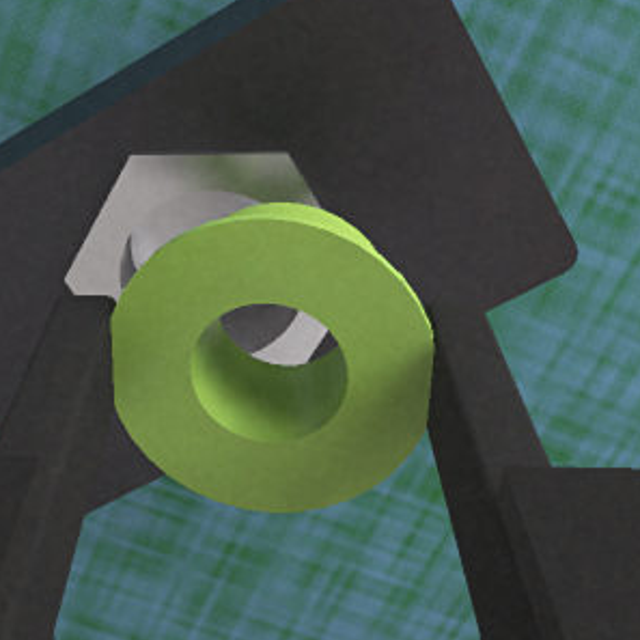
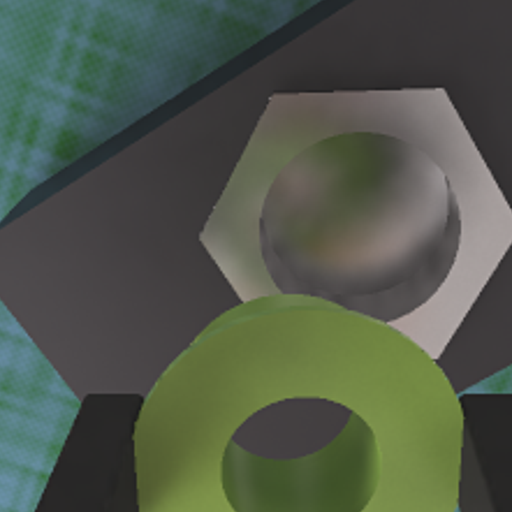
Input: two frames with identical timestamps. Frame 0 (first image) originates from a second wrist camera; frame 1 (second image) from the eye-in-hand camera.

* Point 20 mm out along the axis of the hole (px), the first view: (208, 318)
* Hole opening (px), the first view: (213, 278)
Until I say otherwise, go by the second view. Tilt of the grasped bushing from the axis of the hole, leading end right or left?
Left
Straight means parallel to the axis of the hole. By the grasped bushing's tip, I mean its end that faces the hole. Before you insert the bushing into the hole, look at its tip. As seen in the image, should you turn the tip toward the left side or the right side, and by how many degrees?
The right side, 6 degrees
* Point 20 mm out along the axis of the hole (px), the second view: (365, 263)
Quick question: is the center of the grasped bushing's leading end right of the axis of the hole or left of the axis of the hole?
Left
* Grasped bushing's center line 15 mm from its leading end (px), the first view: (275, 343)
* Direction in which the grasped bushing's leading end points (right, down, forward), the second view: [-0.11, -0.39, 0.91]
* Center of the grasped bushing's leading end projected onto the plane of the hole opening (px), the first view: (281, 213)
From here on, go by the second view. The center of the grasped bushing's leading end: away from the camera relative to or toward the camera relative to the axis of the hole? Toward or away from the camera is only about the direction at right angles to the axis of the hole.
Away
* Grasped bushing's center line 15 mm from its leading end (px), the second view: (294, 437)
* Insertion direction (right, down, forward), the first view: [0.00, -0.40, 0.92]
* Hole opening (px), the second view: (359, 233)
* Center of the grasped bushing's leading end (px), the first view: (284, 304)
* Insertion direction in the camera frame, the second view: [0.00, -0.40, 0.92]
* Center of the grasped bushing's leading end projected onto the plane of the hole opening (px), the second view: (288, 305)
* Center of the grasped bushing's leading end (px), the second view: (285, 397)
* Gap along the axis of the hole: 46 mm
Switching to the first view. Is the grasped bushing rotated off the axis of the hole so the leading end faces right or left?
Right
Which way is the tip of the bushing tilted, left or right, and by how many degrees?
Right, 6 degrees
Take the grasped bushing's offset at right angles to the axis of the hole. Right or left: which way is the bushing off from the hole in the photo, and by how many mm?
Right, 15 mm
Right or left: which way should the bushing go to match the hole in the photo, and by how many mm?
Left, 15 mm
